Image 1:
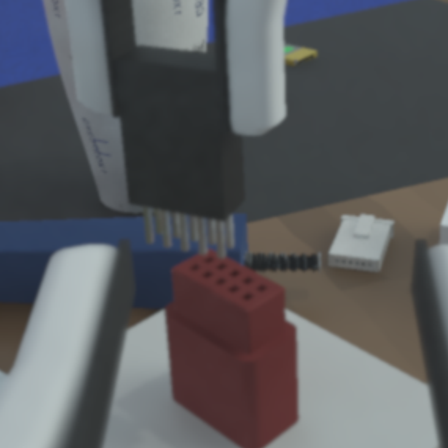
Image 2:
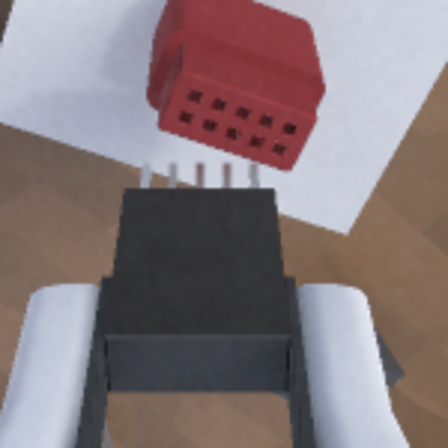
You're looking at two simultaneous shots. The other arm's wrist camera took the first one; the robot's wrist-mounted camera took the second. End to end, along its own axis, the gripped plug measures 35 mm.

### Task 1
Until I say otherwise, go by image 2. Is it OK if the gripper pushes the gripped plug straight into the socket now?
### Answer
Not yet. Roll the gripped plug 21° clockwise, as seen from its back end. Move the gripped plug 5.1 mm to the right and 3.6 mm toward the viewer. Then slide it straight in.
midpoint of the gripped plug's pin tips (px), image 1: [190, 244]
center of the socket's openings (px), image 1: [227, 277]
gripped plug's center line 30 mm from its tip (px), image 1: [178, 85]
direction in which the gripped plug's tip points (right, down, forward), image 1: [0.02, 0.92, 0.39]
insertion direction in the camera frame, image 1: [0.02, 0.92, 0.39]
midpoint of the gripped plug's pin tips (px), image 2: [200, 177]
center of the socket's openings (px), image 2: [237, 124]
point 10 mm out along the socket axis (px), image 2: [239, 162]
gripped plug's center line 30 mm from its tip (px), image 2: [198, 332]
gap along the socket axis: 7.8 mm
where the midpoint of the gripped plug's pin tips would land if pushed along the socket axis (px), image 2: [200, 147]
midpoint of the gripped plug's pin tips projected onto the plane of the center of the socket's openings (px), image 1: [192, 282]
